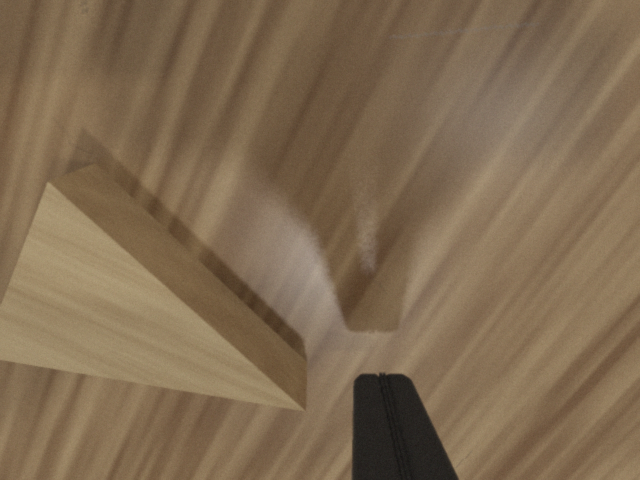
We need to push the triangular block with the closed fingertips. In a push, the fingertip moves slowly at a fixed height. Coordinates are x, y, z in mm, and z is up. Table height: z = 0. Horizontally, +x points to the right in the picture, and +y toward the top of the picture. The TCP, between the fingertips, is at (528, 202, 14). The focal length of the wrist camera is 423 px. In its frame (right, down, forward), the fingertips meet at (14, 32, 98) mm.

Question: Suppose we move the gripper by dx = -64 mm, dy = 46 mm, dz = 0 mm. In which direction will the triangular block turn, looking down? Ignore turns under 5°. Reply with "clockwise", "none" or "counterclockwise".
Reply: counterclockwise
